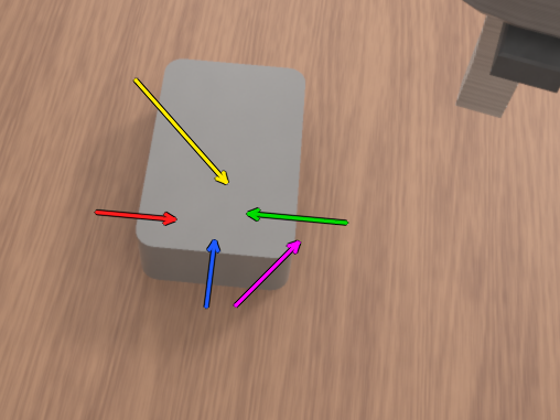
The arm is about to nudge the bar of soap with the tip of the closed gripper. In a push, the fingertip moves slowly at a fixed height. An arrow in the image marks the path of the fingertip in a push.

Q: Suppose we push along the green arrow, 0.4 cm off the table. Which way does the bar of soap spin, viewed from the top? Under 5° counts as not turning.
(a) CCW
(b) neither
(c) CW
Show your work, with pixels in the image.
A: The push goes from (345, 222) to (249, 213).
In the image, it goes mostly left.
The center of mass is at (225, 170). Projected to the push's height, it's at (225, 182).
The push's line passes below the center of mass.
Pushing left, below the center of mass, turns it clockwise.
Answer: c
